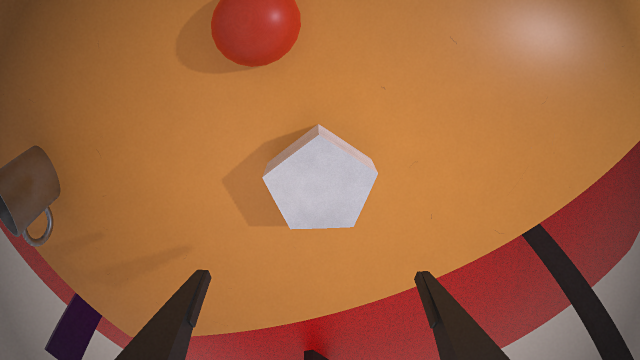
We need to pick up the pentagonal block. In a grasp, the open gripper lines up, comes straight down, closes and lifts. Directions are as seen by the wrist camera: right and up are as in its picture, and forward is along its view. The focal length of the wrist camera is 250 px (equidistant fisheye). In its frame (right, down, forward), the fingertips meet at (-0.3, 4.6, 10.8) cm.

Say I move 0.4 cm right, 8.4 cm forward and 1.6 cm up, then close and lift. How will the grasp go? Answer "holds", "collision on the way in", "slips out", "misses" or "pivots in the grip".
holds

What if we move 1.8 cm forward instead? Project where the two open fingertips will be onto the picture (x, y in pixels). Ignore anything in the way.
(223, 262) and (403, 263)

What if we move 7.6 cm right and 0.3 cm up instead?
(370, 272) and (524, 252)

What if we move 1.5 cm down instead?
(214, 301) and (412, 302)

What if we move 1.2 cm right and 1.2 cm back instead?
(225, 285) and (448, 281)
